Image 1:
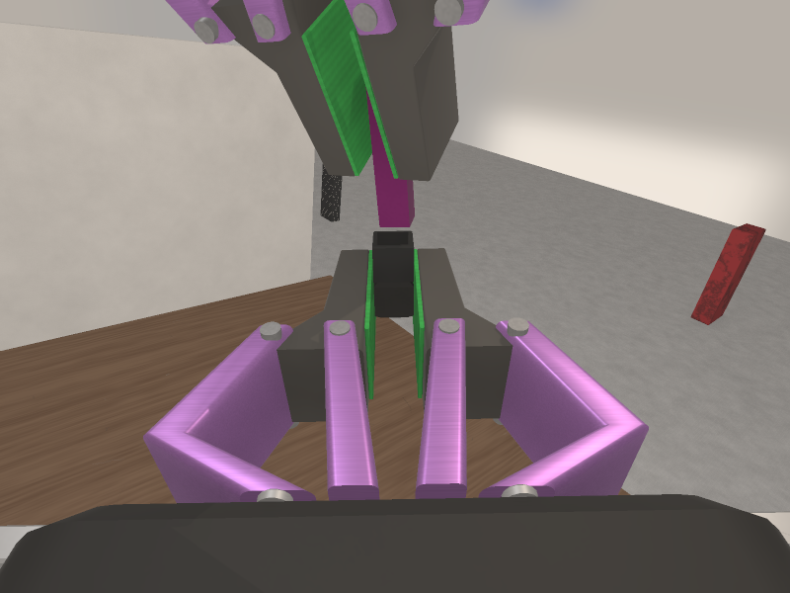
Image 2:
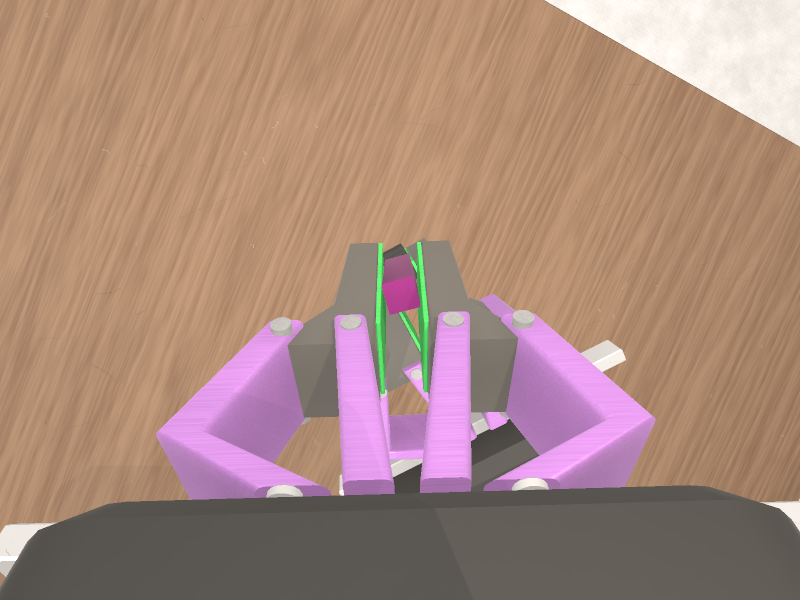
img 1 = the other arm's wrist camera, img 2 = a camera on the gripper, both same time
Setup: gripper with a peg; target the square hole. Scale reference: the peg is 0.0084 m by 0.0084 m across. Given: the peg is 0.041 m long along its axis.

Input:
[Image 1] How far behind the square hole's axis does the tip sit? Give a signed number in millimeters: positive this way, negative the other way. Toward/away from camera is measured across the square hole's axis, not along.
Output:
+1.2
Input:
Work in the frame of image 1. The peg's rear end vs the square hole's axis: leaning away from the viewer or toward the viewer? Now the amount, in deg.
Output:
0 deg
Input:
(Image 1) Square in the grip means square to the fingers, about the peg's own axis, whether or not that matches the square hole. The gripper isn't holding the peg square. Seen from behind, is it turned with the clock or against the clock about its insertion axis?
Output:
It's turned against the clock.
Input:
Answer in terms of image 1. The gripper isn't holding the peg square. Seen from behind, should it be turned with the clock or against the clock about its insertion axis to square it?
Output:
It should be turned with the clock.
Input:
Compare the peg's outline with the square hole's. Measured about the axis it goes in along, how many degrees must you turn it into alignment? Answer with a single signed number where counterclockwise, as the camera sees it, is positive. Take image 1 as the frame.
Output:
+12 degrees
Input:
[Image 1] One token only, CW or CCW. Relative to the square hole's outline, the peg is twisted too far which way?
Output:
CW
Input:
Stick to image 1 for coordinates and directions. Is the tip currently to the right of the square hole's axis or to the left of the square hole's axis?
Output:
Right
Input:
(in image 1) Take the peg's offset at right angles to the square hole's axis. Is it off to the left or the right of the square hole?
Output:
right
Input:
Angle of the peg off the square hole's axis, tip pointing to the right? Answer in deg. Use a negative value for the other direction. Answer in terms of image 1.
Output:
+4
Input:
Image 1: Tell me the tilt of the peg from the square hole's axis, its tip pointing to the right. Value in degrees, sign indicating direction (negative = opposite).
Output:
+4
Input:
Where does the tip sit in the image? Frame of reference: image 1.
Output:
[397, 221]
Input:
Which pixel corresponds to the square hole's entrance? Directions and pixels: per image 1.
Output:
[392, 238]
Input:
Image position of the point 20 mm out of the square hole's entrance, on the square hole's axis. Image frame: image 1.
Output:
[391, 167]
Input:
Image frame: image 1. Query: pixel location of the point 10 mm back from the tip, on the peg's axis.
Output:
[394, 186]
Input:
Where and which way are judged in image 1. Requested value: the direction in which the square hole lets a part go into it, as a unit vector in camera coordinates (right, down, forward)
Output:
[0.01, 0.86, 0.51]
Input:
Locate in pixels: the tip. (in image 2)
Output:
[400, 268]
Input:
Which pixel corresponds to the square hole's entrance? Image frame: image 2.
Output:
[397, 271]
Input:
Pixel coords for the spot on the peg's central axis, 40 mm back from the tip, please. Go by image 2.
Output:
[401, 295]
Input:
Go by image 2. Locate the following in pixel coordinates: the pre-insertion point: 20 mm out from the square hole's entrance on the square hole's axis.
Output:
[401, 281]
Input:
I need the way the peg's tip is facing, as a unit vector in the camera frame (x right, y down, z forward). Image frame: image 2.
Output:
[0.00, -0.24, 0.97]
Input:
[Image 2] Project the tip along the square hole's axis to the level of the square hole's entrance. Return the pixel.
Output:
[399, 266]
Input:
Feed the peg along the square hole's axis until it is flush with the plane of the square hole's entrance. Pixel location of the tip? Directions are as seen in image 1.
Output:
[397, 236]
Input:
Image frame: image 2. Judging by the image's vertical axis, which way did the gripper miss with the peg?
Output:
Up
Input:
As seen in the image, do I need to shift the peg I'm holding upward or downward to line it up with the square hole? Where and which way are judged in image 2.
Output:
downward
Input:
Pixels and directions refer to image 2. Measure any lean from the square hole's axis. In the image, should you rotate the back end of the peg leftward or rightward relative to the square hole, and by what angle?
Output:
Rightward, 3°
